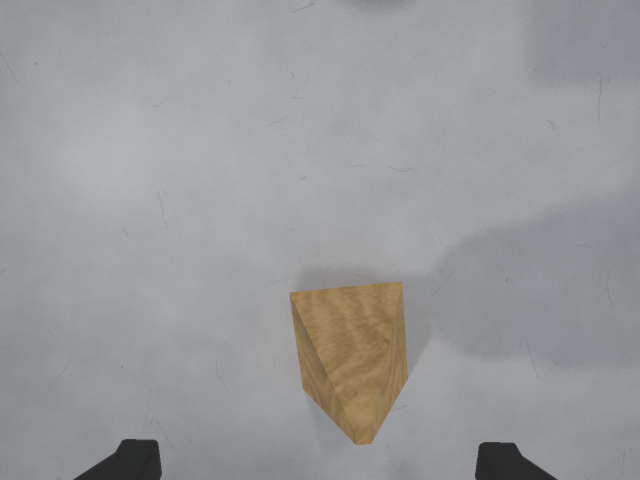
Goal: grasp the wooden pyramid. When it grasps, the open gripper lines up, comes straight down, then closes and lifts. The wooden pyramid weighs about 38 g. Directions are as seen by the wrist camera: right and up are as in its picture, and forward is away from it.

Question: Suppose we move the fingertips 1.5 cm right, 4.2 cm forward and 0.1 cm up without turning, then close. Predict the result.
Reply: It's held firmly, and lifts cleanly.

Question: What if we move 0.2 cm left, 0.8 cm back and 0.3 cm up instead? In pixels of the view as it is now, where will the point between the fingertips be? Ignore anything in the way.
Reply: (311, 463)

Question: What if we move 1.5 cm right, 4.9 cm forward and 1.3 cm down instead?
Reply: (357, 431)

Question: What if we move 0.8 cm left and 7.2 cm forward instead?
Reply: (301, 377)
